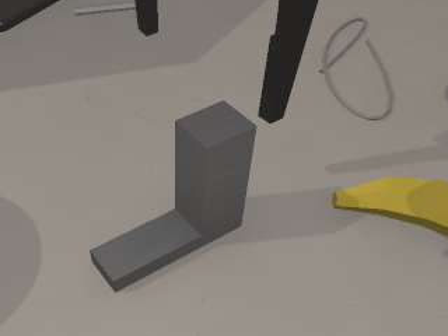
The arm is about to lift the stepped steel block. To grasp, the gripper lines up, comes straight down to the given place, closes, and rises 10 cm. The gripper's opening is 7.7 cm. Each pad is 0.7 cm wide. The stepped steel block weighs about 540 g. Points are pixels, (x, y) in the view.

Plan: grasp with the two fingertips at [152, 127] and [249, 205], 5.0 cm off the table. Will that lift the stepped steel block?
Yes
